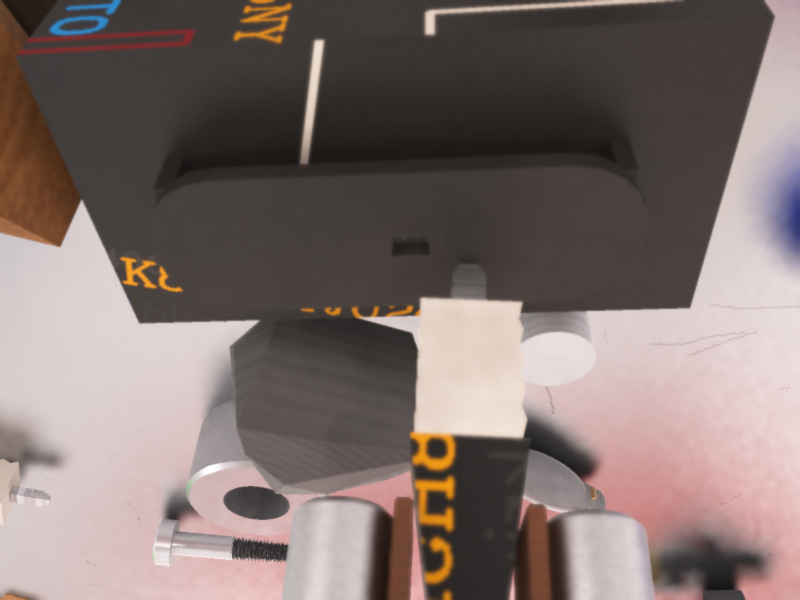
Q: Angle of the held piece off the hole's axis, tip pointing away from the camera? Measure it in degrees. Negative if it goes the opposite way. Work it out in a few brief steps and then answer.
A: If it were straight, the held piece would be seen about 43° from end-on
It's seen about 52° from end-on
Its back end leans 52 - 43 = 9° farther from the camera, so its tip points closer to the camera
Answer: -9
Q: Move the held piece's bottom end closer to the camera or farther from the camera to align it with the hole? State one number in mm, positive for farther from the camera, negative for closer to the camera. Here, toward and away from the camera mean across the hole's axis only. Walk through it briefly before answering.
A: Tip at [468, 266], hole at [410, 247]
Gap along the axis ≈ 0.6 mm
Pushed straight in, it lands at [468, 264]
Its miss has a component of 17.9 px farther from the camera
Scale that way ≈ 4.59 px/mm
Offset = 17.9 / 4.59 = 3.9 mm
Answer: -3.9
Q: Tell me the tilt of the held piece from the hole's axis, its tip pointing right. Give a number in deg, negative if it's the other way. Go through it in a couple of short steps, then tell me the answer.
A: Tip at [468, 266]
30 mm back along its center line: [467, 436]
If it were straight, that would be at [476, 419]
The difference has a component of 8.4 px left
At about 7.32 px/mm, that's 8.4 / 7.32 = 1.1 mm
Its back end leans asin(1.1 / 30) = 2° that way, so its tip points right
Answer: 2
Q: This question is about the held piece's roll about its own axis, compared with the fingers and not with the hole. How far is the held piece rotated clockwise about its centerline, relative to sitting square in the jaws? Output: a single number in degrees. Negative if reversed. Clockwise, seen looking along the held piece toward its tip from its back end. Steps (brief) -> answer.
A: Across its tip, its midline runs from [460, 266] to [477, 267]
Square in the fingers, that would run from [460, 266] to [477, 267]
So it's rolled about 0°
Answer: 0
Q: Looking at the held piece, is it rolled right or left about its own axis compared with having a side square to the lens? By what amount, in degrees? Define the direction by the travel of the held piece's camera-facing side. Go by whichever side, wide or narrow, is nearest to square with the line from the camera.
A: Right, 3°
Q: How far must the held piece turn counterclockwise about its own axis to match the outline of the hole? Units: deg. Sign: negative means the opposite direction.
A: 4
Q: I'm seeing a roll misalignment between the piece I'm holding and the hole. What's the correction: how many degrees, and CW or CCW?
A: 4° CCW
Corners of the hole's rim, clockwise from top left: [390, 239], [428, 237], [429, 255], [392, 256]
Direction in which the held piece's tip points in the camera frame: [0.06, -0.81, 0.58]
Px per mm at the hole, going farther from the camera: 4.7
